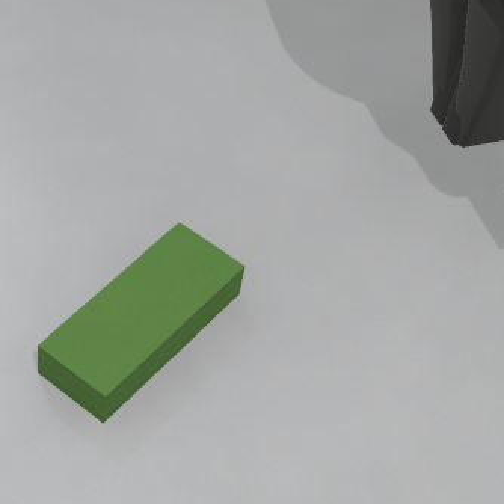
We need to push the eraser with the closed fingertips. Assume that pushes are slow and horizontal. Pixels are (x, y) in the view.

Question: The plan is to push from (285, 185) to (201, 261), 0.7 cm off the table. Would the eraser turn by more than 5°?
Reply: No.
